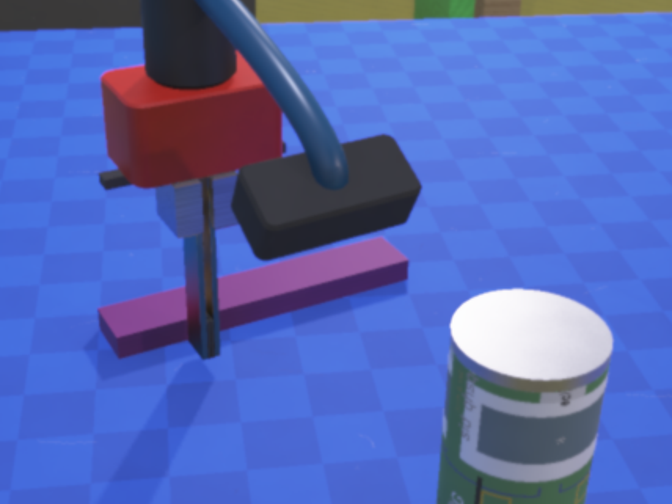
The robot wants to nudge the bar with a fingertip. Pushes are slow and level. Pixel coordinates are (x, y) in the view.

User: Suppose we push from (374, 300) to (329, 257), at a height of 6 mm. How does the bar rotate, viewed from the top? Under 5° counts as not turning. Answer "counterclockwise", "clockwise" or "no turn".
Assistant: counterclockwise
